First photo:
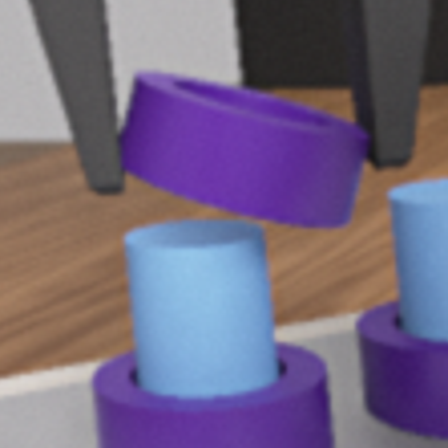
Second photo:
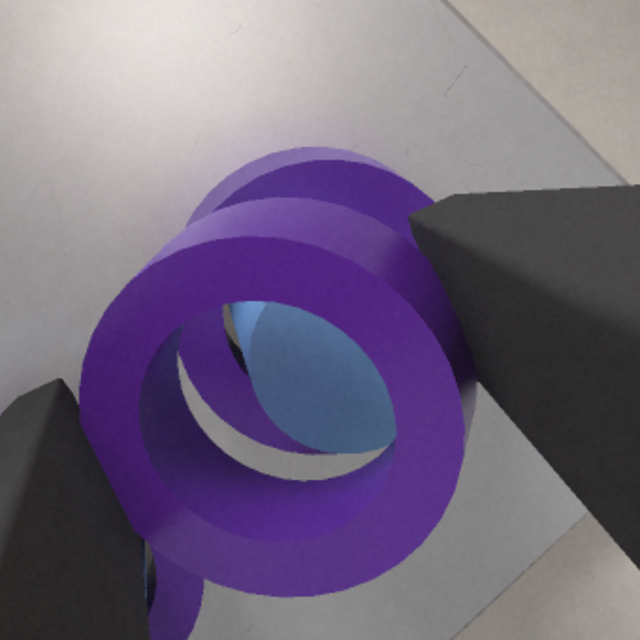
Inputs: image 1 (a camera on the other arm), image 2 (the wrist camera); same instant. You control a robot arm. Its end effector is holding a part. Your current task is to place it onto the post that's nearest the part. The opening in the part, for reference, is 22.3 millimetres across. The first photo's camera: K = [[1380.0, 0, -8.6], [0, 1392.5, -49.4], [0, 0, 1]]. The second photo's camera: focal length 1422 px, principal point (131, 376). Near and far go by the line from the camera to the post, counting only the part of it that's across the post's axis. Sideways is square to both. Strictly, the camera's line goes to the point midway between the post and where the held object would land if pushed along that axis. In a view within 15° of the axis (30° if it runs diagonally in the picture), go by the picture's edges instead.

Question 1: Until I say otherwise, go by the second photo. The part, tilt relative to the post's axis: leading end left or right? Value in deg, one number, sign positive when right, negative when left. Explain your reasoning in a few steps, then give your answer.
Leading end at (293, 371)
10 mm back along its center line: (270, 414)
If it were straight, that would be at (306, 403)
The difference has a component of 38.0 px left
At about 11.68 px/mm, that's 38.0 / 11.68 = 3.3 mm
Its back end leans asin(3.3 / 10) = 19° that way, so its leading end points right
So: +19

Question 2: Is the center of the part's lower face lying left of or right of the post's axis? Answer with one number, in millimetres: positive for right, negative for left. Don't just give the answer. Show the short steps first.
Leading end at (293, 371), post at (351, 357)
Gap along the axis ≈ 6.3 mm
Pushed straight on, it lands at (286, 354)
Its miss has a component of 56.6 px left
Scale that way ≈ 10.43 px/mm
Offset = 56.6 / 10.43 = 5.4 mm
So: -5.4

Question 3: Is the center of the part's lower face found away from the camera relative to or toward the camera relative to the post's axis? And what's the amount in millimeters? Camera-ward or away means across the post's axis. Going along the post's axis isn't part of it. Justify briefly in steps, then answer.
The second photo: leading end at (293, 371), post at (351, 357)
The first photo: leading end at (230, 189), post at (193, 233)
Let g be the gap along the axis, d the offset away from the second photo's camera, and s the offset to the right in the second photo
s ≈ -5.4 mm
In the second photo it looks -1.5 mm out along the axis: 0.3 g + 0.95 d + 0.06 s = -1.5
In the first photo it looks 5.6 mm out along the axis: 0.98 g + 0.2 d - 0.01 s = 5.6
Solving: g = 6.3 mm, d = -3.2 mm
So: 3.2 mm toward

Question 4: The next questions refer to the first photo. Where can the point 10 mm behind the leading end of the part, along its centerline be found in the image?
(247, 119)

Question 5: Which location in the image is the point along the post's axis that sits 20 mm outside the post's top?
(180, 92)

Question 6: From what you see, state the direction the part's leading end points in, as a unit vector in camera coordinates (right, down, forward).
[-0.23, 0.97, 0.05]

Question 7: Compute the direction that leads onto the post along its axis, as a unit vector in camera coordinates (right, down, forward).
[0.10, 1.00, -0.01]

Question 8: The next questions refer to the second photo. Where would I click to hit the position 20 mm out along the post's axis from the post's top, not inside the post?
(387, 419)

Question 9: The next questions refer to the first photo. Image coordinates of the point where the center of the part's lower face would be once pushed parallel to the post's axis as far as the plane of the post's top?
(234, 234)
